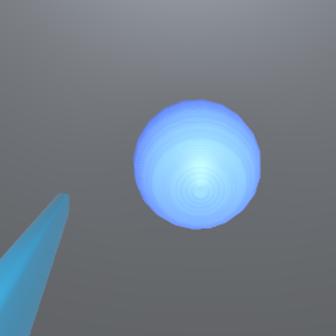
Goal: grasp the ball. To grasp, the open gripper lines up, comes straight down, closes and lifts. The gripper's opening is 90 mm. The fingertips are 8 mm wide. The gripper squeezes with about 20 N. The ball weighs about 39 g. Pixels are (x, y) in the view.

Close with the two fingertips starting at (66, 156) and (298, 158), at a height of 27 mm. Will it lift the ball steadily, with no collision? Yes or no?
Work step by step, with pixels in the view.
Way in: clear.
The fingers overlap it by 23 mm from their tips.
Width at the pads: 49 mm
Once gripped, the pads press on it about 10° from head-on.
Weight: about 39 g
Center of mass: (196, 162), 3 mm horizontally from the middle of where it's gripped
The pads can hold that.
Answer: Yes
